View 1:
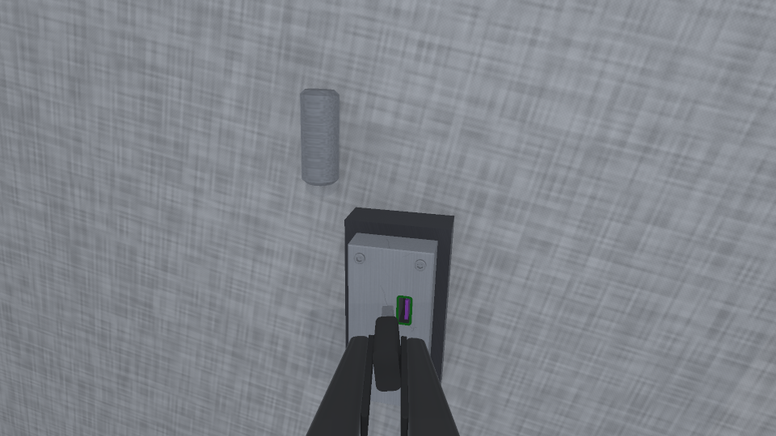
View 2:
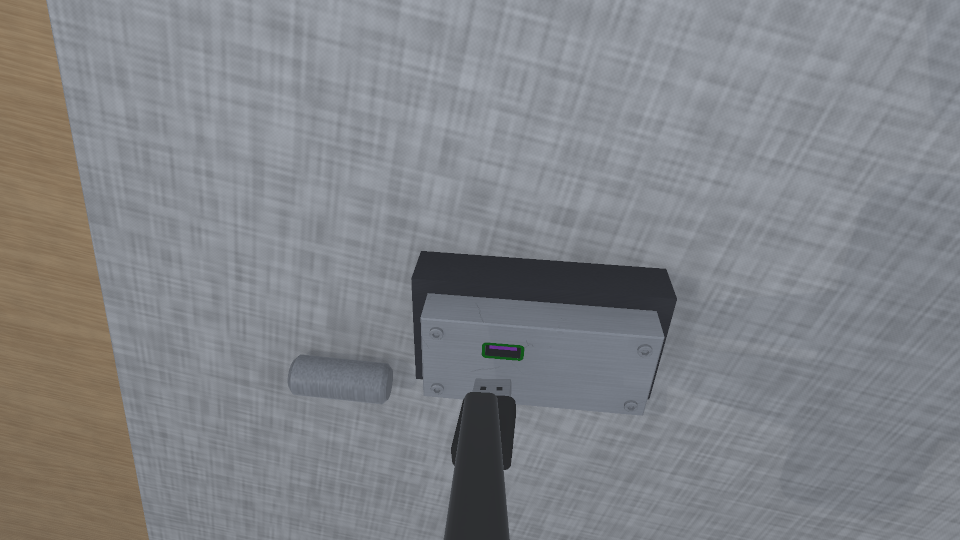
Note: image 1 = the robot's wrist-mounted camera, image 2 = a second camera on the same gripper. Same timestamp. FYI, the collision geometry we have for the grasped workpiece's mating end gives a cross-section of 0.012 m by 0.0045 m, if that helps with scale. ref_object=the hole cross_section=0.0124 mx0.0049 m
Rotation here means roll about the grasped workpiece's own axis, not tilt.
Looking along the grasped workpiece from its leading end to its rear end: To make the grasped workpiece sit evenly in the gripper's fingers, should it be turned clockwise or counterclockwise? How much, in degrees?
7° counterclockwise
